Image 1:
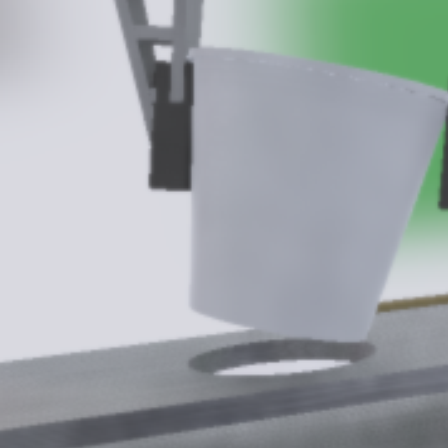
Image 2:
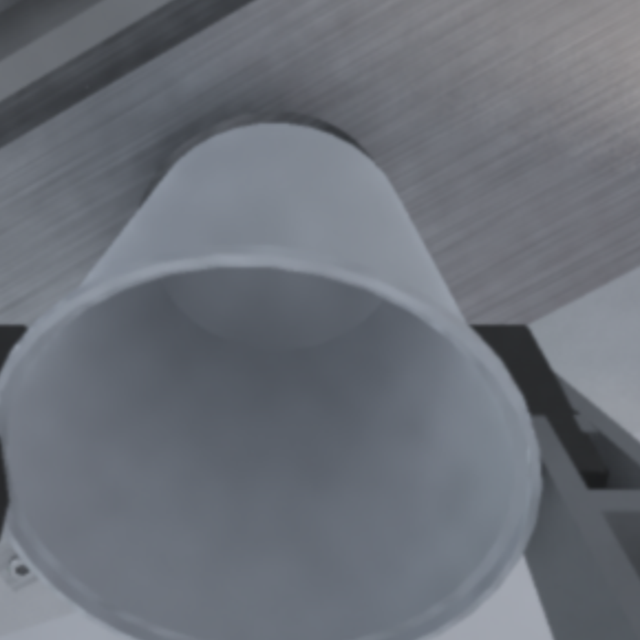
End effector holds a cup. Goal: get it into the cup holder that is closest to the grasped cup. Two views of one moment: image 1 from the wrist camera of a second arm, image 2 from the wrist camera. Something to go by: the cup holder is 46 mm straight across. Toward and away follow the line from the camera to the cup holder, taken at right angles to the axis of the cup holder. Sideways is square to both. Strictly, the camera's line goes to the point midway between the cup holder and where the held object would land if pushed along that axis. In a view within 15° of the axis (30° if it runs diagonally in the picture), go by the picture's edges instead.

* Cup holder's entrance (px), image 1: (281, 355)
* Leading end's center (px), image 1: (277, 321)
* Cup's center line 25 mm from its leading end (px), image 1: (296, 218)
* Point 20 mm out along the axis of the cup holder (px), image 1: (275, 273)
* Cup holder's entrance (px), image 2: (264, 239)
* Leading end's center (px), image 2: (274, 245)
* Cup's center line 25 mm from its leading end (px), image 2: (266, 330)
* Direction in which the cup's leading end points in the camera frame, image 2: [0.11, -0.52, 0.84]
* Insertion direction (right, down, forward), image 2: [-0.14, -0.46, 0.88]
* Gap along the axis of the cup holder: 8.7 mm
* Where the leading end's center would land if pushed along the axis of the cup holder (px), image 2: (264, 224)
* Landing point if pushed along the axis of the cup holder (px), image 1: (280, 357)
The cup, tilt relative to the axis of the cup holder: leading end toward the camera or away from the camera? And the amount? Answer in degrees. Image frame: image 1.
Toward, 2°
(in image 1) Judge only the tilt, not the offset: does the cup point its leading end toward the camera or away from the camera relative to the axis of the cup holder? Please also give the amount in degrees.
Toward, 2°
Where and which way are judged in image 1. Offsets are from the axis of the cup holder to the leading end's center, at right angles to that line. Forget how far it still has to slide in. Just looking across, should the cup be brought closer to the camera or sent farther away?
farther away
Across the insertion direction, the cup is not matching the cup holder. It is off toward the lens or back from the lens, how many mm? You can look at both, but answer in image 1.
Toward the lens, 2.8 mm.
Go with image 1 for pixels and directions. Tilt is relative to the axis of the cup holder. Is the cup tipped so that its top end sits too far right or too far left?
right
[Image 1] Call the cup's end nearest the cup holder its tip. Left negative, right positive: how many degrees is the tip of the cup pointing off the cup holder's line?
-15°
